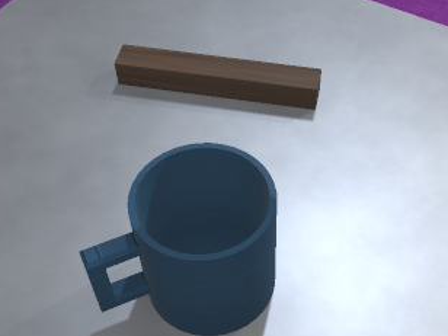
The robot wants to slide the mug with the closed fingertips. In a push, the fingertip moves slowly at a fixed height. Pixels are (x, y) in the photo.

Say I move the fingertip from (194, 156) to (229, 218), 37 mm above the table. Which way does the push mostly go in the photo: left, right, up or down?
down

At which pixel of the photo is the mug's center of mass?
(197, 251)

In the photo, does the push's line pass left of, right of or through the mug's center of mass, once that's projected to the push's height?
Right of it

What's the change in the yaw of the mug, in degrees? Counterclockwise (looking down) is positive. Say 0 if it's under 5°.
-39
